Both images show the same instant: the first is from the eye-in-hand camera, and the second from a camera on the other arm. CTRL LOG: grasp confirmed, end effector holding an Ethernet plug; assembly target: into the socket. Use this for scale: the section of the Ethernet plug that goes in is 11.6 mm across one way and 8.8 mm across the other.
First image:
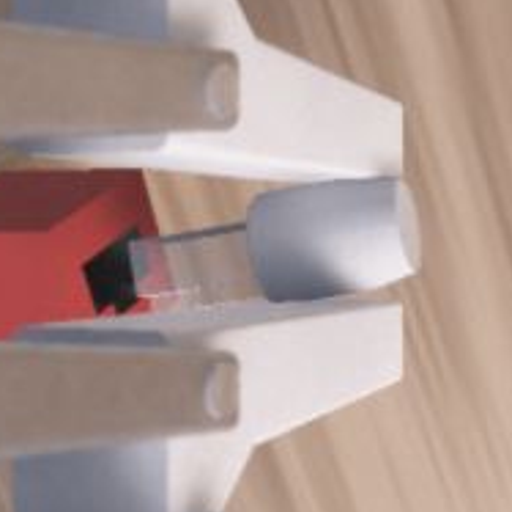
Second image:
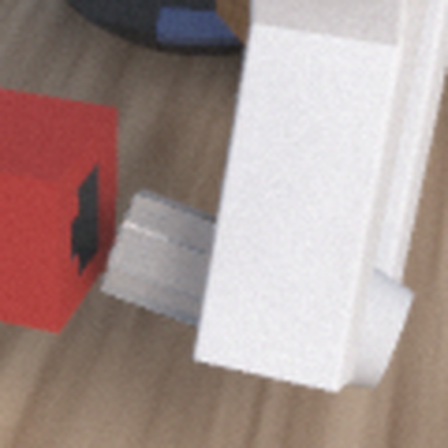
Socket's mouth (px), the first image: (117, 268)
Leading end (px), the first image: (152, 269)
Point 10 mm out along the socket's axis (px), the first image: (186, 270)
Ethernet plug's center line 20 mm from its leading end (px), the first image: (307, 243)
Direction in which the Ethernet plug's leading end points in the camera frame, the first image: [-0.97, 0.16, 0.17]
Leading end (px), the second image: (120, 238)
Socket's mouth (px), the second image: (88, 219)
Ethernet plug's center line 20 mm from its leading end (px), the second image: (286, 300)
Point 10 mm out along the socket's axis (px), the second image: (171, 235)
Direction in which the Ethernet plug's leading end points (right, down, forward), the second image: [-0.93, -0.36, 0.11]
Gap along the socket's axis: 4 mm
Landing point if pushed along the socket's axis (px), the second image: (86, 232)
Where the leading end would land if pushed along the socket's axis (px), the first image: (125, 269)

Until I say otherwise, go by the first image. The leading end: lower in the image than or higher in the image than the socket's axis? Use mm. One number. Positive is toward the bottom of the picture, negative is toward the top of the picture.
0

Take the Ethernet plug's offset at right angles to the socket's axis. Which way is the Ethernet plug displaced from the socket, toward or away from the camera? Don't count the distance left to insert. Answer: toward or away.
away

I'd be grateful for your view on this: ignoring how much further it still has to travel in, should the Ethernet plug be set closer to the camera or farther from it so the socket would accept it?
closer

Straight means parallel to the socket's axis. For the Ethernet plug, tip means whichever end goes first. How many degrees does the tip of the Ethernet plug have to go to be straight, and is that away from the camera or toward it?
10.5°, away from the camera

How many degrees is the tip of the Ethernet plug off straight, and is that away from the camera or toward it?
10.5°, toward the camera

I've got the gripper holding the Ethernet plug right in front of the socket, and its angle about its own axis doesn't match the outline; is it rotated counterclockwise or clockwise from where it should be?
It's rotated 25.7° clockwise from where it should be.

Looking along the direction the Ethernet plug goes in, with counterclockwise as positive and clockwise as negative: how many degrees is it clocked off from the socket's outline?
-25.7°

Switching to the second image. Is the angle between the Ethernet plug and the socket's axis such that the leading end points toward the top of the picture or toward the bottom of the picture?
Up

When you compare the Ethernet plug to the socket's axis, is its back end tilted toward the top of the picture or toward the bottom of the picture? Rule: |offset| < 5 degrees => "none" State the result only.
Down

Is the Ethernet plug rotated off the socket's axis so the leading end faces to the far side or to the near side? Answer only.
Near side

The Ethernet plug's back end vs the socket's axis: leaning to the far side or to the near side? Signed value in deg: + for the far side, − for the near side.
11.1
